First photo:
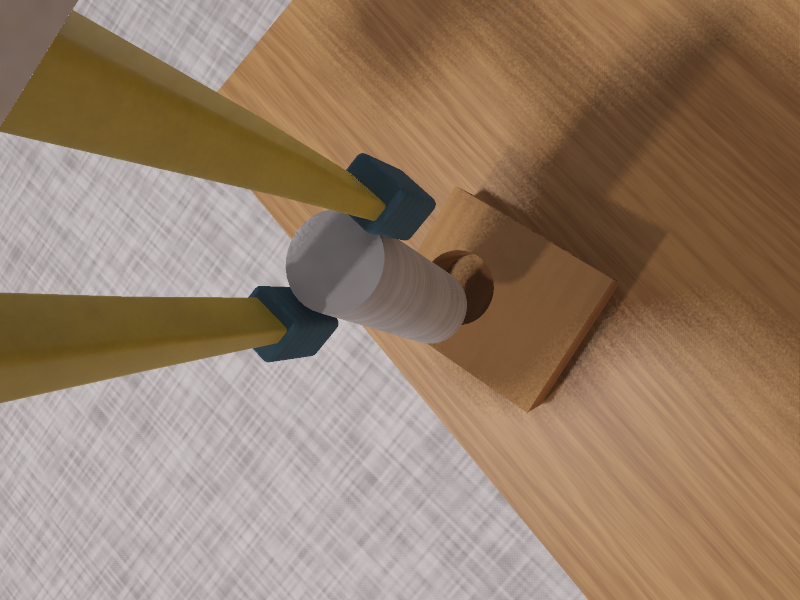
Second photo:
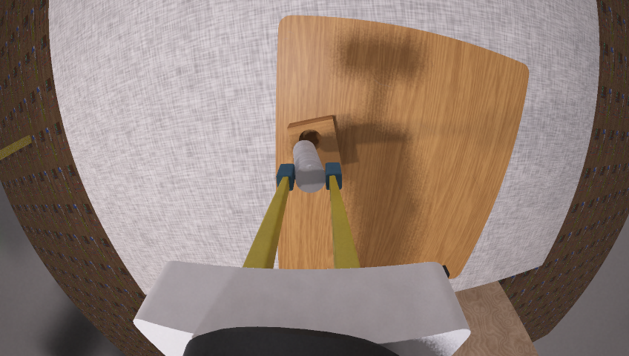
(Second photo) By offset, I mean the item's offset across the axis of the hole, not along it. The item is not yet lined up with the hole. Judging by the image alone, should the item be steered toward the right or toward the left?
Toward the right

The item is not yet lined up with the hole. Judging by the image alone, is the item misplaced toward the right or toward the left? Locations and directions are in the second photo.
Toward the left

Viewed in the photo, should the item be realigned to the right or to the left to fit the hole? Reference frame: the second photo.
Right

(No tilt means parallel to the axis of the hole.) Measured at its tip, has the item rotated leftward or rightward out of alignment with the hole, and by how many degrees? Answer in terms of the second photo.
Leftward, 7°

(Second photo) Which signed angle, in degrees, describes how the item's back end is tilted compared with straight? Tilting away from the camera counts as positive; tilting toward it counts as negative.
-4°

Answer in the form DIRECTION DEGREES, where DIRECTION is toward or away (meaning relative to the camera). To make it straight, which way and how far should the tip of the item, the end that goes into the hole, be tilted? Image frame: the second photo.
toward 4

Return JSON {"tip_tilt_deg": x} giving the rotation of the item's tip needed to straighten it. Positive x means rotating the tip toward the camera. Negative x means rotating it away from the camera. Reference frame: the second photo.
{"tip_tilt_deg": 4}

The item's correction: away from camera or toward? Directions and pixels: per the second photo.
Toward the camera.

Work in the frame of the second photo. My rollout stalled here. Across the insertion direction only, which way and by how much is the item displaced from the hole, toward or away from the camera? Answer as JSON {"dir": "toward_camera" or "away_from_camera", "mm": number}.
{"dir": "away_from_camera", "mm": 4.1}
